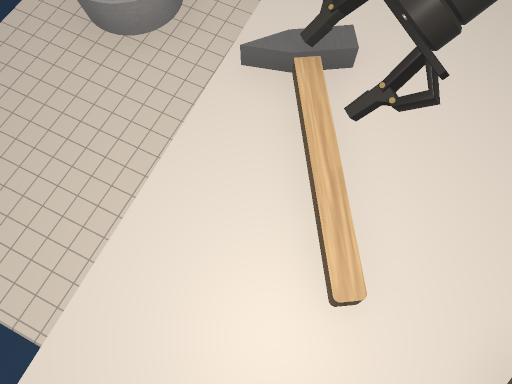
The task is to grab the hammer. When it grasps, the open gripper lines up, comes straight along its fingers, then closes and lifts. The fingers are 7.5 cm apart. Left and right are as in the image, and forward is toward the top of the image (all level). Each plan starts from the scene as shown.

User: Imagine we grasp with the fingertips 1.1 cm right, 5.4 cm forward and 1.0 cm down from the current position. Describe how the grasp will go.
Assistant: It slips out of the fingers as they lift.

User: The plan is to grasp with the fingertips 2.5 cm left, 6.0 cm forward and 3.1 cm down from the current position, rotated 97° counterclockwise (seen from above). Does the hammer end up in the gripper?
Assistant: No

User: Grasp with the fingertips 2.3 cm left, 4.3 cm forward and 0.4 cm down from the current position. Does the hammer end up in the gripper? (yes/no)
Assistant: no

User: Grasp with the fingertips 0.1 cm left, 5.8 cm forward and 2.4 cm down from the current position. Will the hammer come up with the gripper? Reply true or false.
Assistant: true

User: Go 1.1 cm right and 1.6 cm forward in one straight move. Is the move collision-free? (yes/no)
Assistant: yes
